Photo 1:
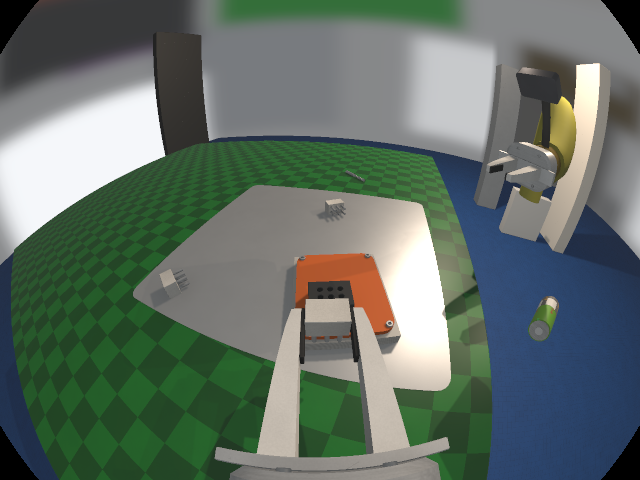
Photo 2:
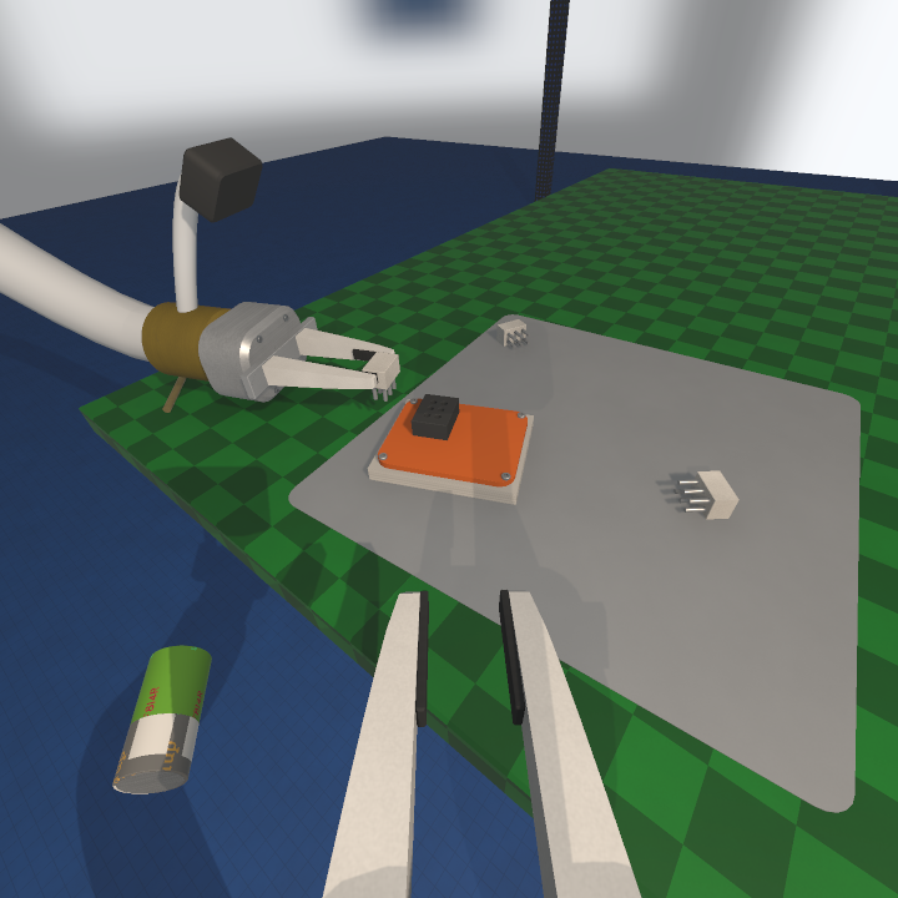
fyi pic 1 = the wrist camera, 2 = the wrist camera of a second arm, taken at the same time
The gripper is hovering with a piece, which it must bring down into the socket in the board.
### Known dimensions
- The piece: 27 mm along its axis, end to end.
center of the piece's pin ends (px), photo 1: (326, 335)
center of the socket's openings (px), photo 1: (330, 292)
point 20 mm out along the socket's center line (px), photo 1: (331, 273)
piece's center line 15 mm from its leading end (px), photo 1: (327, 322)
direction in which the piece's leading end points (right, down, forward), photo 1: [0.00, 0.82, 0.57]
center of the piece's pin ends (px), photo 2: (385, 393)
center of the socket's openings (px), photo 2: (435, 408)
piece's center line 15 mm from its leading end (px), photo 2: (382, 376)
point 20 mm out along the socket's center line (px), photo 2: (434, 385)
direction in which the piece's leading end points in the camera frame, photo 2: [0.04, 0.75, 0.66]
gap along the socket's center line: 3.7 mm
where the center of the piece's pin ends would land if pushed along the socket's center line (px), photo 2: (385, 397)
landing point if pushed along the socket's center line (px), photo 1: (326, 338)
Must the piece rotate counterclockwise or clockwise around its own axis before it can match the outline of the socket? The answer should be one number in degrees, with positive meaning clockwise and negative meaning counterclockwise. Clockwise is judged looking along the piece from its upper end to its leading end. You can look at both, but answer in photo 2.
-2
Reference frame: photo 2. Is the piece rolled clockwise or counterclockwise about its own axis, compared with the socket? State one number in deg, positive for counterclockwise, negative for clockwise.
-2
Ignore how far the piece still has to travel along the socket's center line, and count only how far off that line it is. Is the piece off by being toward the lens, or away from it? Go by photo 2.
Away from the lens, 21.0 mm.
